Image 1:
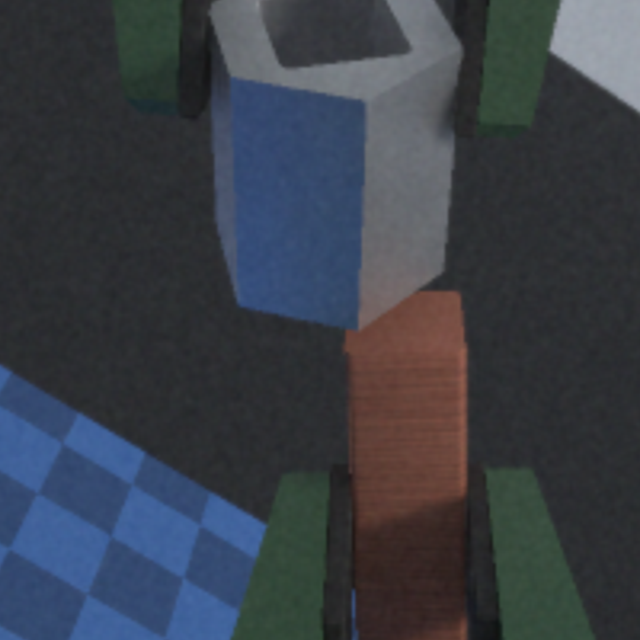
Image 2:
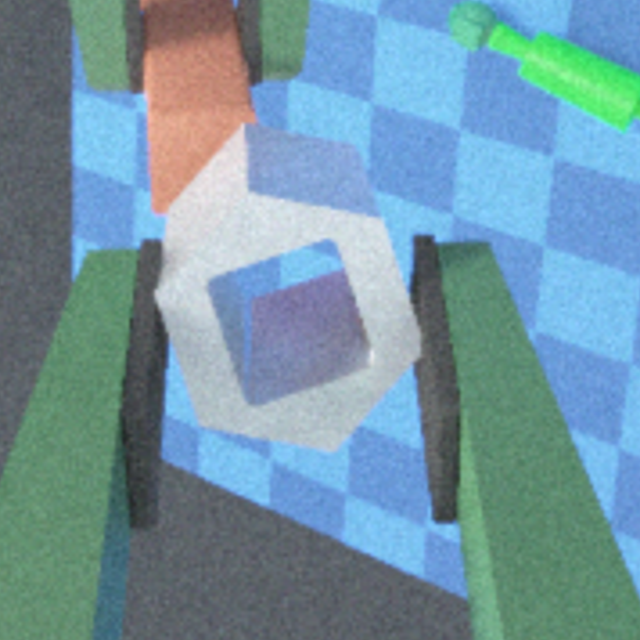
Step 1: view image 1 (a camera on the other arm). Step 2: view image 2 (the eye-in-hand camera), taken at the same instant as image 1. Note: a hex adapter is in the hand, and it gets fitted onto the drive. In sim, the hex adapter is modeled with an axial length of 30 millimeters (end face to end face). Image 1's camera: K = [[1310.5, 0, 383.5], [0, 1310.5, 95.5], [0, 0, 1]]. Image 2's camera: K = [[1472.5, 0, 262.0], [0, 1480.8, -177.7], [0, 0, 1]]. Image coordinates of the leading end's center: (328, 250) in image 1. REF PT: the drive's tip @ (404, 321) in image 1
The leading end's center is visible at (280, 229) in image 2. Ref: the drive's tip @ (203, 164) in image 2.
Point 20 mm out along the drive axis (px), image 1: (400, 152)
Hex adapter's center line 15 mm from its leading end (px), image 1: (330, 143)
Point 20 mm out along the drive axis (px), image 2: (214, 258)
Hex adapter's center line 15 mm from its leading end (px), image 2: (285, 272)
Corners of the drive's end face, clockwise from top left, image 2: (147, 118), (256, 111), (259, 208), (152, 216)
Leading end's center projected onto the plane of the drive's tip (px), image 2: (275, 203)
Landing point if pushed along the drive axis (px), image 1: (330, 296)
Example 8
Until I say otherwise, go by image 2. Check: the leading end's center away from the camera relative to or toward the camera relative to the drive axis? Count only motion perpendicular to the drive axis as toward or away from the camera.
Away
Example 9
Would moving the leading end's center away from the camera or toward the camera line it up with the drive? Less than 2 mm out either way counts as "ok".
Toward
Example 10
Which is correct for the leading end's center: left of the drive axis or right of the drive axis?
Right
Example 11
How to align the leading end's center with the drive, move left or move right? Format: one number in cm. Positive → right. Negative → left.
-0.76
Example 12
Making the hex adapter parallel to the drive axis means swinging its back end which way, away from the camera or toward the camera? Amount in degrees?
15° away
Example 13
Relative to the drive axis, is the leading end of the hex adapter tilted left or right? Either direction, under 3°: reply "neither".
neither
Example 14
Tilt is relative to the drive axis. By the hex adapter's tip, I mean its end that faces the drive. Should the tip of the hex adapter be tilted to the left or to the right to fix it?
The tip should be tilted to the left.
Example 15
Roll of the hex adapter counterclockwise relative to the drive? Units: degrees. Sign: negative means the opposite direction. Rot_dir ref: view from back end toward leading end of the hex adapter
16
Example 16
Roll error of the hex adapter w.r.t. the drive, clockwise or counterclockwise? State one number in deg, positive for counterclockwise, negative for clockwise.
16
